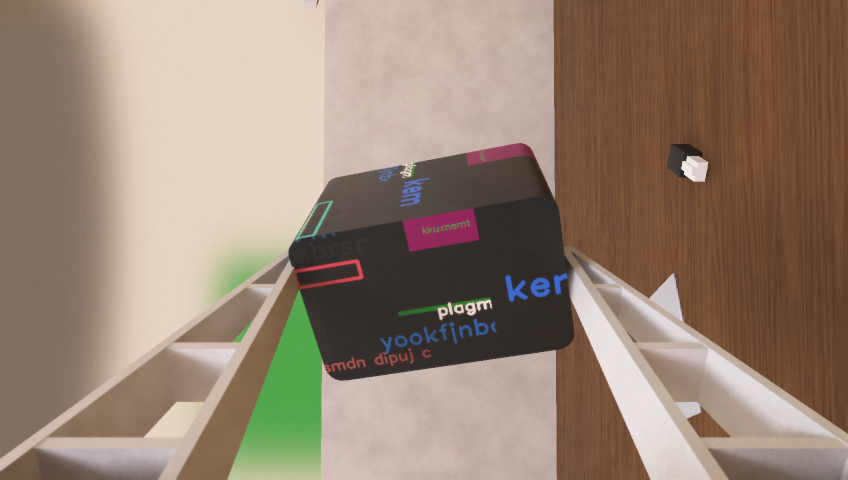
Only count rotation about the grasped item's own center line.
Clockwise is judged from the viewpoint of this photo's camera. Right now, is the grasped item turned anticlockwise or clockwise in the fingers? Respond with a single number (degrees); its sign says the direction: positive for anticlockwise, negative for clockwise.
11.8
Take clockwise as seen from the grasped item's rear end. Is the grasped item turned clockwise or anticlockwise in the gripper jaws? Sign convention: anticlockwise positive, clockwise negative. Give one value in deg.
11.8
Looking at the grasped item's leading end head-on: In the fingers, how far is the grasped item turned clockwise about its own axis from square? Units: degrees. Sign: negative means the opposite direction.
11.8
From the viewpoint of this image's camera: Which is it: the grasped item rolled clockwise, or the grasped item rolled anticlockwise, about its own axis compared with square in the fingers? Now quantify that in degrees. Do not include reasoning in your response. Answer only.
11.8 degrees anticlockwise
